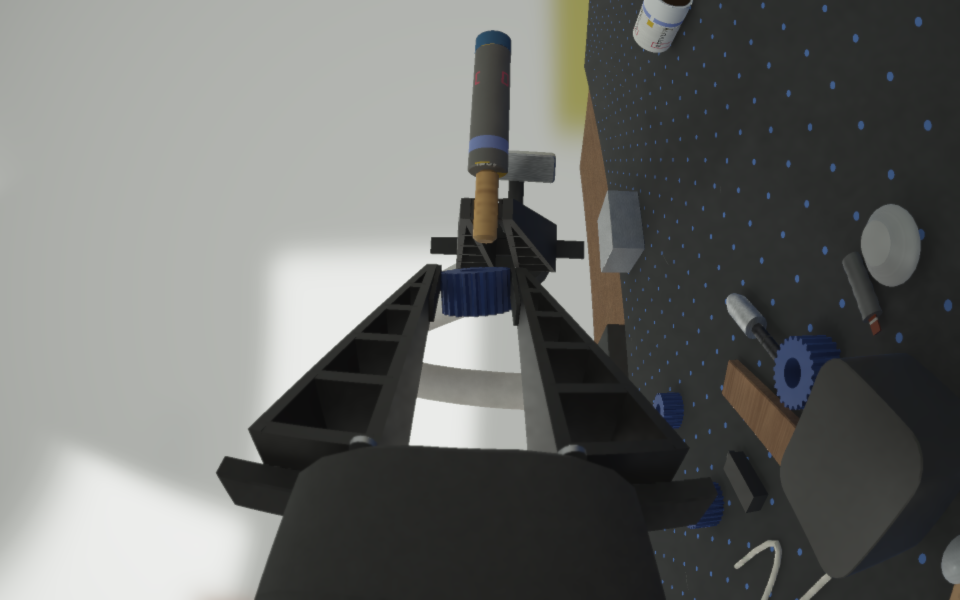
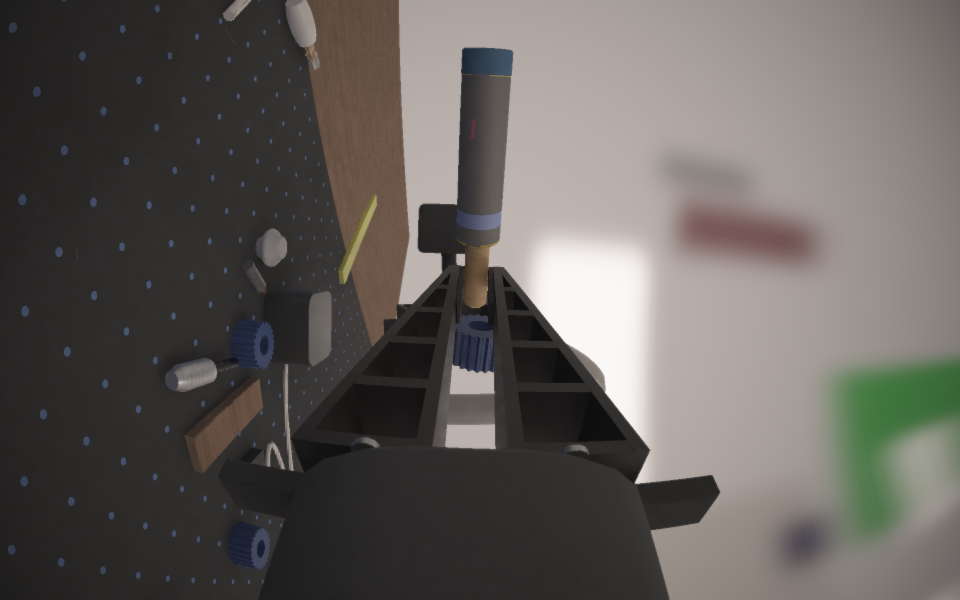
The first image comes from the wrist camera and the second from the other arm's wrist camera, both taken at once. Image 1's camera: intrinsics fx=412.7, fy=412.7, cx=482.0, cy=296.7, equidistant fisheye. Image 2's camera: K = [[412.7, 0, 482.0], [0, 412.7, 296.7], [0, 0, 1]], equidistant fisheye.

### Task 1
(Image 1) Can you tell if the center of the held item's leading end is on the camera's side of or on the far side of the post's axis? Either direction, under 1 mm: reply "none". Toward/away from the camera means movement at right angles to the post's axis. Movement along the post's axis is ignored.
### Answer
none
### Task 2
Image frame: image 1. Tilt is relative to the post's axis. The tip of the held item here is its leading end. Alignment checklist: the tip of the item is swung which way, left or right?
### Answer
left
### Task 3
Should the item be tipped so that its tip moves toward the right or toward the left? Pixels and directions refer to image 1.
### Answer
Its tip should move toward the right.
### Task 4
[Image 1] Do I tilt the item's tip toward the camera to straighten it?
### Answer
No.
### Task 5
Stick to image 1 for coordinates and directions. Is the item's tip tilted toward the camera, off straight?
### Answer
Yes.
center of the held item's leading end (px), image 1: (474, 270)
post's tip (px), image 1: (484, 241)
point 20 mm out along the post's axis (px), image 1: (482, 289)
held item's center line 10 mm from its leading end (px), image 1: (476, 294)
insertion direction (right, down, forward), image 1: [0.04, -1.00, 0.09]
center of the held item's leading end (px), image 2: (481, 325)
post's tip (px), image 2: (474, 304)
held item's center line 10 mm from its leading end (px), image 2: (478, 345)
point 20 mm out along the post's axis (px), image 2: (473, 339)
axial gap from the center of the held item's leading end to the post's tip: 12.3 mm
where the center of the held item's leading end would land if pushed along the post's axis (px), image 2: (482, 303)
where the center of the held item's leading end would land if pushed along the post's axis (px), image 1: (476, 240)
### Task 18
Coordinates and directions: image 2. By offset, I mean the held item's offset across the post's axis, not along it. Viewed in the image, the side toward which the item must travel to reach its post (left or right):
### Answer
Left
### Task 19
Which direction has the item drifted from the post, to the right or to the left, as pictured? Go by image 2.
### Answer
It has drifted to the right.
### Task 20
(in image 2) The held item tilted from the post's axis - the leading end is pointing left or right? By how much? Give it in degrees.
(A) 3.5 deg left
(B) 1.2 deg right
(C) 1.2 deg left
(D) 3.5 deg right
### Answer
D
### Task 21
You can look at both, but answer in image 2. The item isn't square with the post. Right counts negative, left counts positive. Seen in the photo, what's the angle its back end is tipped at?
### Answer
3.5°
